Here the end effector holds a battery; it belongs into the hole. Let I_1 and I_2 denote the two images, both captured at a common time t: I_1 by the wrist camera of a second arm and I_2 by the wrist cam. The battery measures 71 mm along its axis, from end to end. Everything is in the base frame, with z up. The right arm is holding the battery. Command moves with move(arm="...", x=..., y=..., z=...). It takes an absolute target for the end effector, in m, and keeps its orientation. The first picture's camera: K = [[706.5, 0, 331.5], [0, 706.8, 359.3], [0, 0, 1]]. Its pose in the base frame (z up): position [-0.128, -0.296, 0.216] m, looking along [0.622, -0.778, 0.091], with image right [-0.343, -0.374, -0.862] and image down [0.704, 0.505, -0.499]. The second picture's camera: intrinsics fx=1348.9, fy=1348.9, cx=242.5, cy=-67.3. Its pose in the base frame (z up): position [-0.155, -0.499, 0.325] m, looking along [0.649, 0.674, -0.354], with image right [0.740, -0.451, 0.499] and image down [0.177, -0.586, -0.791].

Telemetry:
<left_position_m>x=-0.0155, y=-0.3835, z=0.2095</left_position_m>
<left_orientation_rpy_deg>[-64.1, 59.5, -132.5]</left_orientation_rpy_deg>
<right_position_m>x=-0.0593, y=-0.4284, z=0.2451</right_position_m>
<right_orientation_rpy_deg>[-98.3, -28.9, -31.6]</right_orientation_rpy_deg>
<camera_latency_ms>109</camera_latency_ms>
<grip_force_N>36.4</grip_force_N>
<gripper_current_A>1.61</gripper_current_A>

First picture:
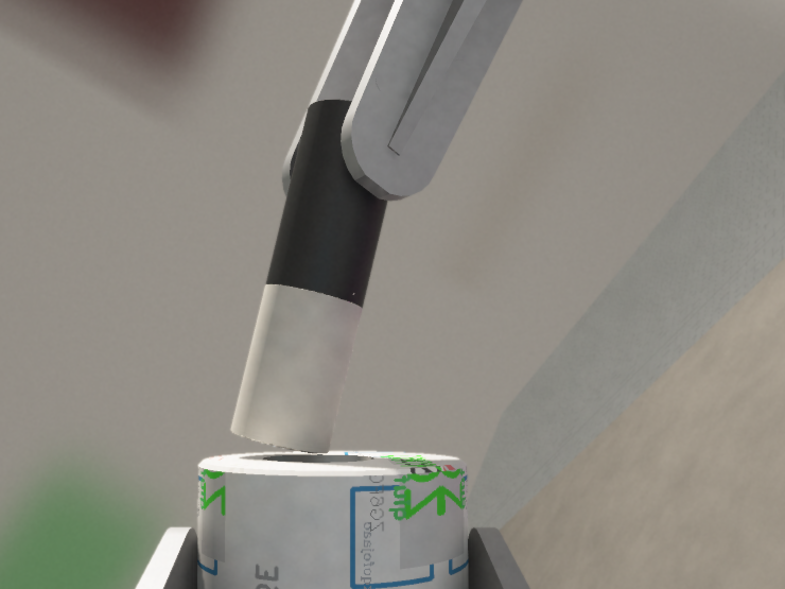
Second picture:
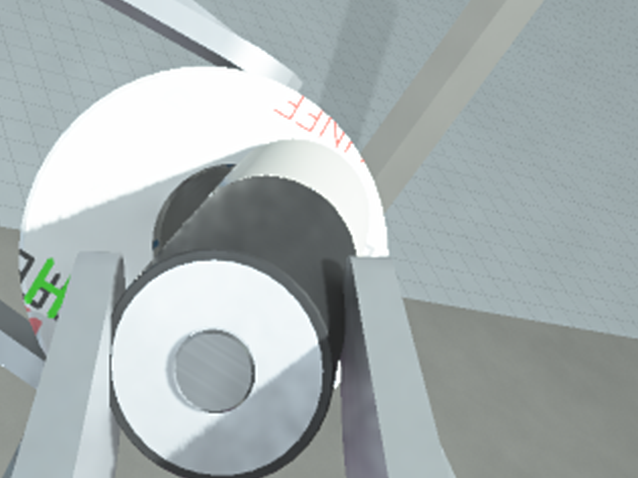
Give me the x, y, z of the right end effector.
x=-0.0593, y=-0.4284, z=0.2451
